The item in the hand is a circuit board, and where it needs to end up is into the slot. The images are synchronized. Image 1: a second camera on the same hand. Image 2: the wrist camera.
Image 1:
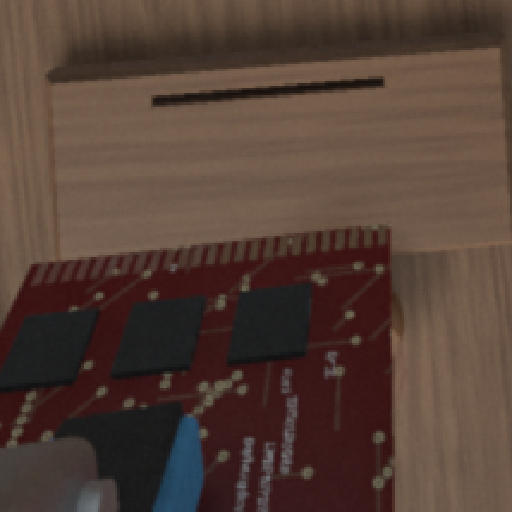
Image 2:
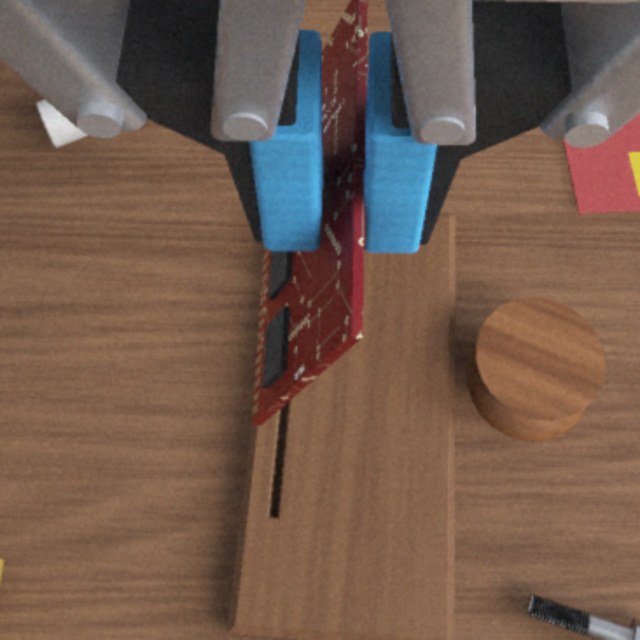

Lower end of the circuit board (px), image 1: (212,246)
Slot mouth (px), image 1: (269,91)
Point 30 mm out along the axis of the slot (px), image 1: (251,140)
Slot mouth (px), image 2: (284,402)
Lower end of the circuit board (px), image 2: (266,274)
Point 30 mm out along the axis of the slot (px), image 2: (278,358)
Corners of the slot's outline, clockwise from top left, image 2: (290,302), (298,302), (277,516), (268,515)
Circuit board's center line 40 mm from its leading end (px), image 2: (342,169)
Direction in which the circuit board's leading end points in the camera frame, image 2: [-0.33, 0.45, 0.83]
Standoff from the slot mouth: 71 mm
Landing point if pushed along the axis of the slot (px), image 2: (284,402)
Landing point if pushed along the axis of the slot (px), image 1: (269,91)
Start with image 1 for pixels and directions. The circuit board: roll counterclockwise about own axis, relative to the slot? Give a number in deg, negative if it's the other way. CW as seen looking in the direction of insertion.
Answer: 3
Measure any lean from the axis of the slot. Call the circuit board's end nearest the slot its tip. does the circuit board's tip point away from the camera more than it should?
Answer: no
